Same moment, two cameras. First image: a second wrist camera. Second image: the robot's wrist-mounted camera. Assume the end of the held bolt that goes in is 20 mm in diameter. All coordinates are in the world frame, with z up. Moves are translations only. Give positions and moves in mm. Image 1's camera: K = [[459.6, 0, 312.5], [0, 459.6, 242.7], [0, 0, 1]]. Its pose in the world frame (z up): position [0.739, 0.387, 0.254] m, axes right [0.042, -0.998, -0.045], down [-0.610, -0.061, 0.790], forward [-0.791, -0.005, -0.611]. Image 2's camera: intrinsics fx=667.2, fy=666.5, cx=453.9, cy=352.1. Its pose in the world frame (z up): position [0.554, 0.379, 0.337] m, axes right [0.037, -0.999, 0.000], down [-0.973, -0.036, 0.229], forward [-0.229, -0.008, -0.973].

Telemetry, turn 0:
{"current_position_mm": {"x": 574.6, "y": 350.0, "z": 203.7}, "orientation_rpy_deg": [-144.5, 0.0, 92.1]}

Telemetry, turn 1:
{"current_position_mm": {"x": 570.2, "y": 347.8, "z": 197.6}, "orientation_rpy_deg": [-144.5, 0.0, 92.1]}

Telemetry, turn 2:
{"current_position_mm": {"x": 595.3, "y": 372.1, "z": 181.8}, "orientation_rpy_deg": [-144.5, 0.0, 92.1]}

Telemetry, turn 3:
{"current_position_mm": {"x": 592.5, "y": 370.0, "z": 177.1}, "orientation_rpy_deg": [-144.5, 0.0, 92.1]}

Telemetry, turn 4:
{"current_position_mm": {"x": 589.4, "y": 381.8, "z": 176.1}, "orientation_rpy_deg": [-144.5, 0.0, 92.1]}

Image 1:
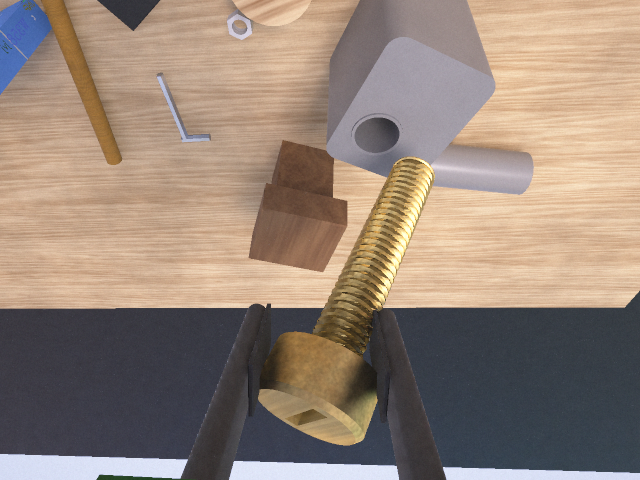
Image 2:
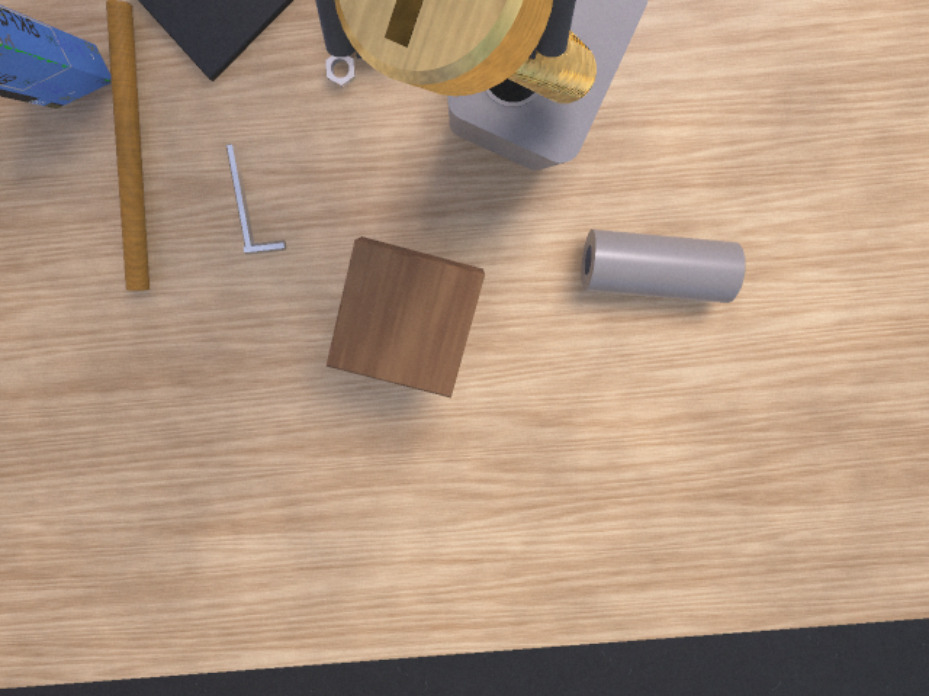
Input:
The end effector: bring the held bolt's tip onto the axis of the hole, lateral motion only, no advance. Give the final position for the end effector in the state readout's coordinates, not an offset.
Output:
{"x": 592.7, "y": 398.4, "z": 176.1}
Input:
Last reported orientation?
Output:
[-144.5, 0.0, 92.1]
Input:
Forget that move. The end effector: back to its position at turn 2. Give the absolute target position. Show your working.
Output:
Now at {"x": 589.4, "y": 381.8, "z": 176.1}
Move by {"x": 5.9, "y": -9.7, "z": 5.7}
x: 589.4 + 5.9 = 595.3
y: 381.8 - 9.7 = 372.1
z: 176.1 + 5.7 = 181.8
So: {"x": 595.3, "y": 372.1, "z": 181.8}
